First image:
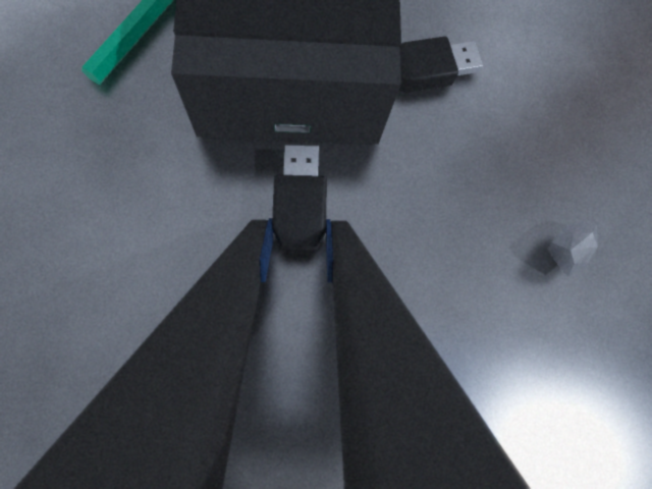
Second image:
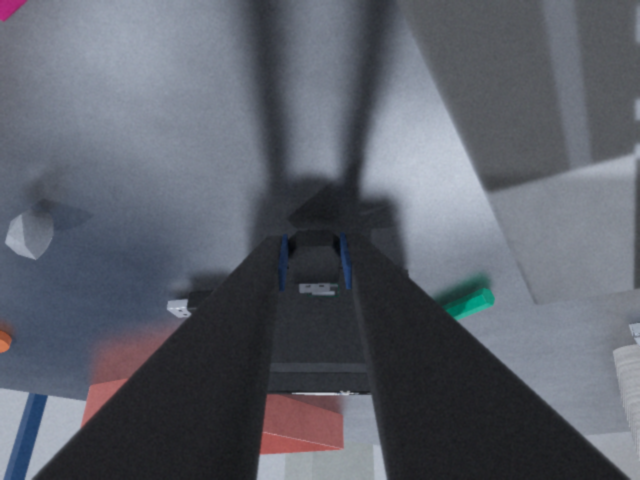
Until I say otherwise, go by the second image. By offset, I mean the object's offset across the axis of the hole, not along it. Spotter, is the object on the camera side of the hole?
Yes
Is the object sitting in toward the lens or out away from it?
in
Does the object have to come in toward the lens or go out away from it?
out
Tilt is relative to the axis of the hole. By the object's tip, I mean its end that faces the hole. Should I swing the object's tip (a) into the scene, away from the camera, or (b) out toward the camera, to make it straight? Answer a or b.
a
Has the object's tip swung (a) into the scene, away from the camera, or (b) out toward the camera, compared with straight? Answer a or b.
b
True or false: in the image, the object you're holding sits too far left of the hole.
True
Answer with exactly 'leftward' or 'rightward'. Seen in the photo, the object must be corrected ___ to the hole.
rightward
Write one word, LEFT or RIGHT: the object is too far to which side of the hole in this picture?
LEFT
